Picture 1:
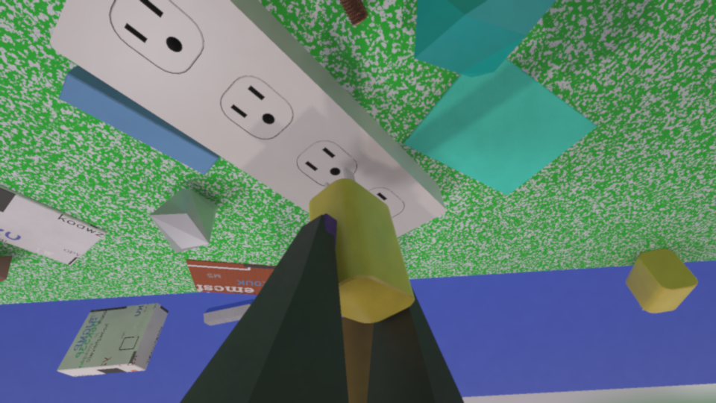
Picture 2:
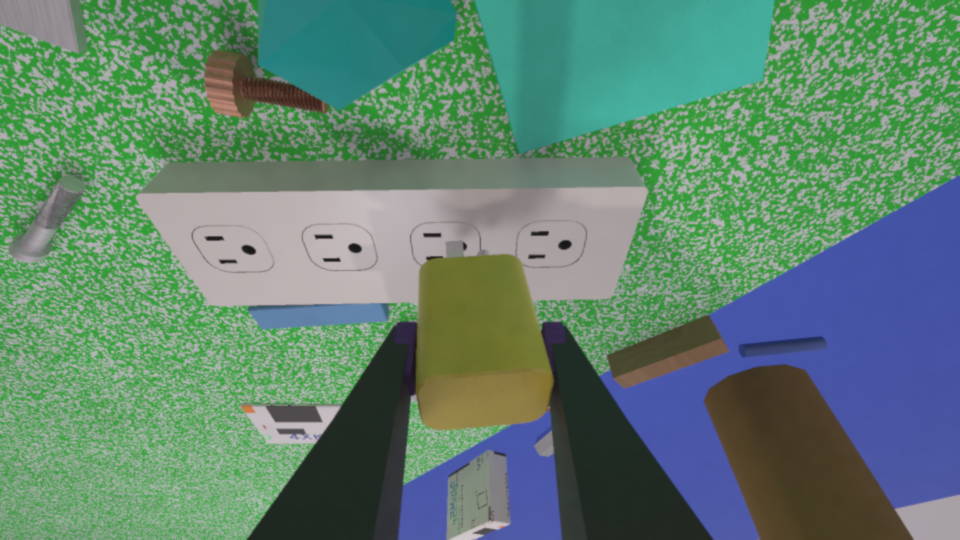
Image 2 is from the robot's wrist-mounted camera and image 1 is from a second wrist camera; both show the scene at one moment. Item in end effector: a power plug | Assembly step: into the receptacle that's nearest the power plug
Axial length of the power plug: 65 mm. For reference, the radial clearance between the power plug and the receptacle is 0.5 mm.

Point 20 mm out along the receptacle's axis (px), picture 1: [325, 192]
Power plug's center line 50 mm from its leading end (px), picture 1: [360, 268]
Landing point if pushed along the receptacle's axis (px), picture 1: [345, 170]
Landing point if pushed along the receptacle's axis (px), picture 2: [467, 237]
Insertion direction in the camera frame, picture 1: [-0.03, -0.73, 0.69]
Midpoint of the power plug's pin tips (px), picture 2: [468, 254]
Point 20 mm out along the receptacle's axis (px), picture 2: [444, 282]
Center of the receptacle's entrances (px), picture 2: [446, 246]
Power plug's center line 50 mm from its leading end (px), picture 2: [480, 358]
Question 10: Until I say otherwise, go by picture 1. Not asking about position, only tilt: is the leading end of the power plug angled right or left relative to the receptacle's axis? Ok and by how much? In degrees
Left, 6.2°
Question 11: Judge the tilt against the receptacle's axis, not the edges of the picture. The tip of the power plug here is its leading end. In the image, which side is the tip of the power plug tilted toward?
Left
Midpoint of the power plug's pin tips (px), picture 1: [345, 183]
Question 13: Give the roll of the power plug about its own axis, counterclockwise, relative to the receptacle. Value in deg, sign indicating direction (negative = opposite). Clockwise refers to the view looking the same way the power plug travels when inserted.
0.0
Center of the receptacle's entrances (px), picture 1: [327, 165]
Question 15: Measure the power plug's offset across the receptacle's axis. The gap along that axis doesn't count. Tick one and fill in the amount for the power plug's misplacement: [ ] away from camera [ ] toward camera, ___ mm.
Away from camera, 3 mm
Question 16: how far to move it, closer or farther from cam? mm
closer, 3 mm
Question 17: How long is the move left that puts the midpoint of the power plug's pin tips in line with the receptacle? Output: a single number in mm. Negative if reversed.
10
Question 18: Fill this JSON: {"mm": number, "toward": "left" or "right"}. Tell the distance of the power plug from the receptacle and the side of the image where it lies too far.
{"mm": 10, "toward": "right"}
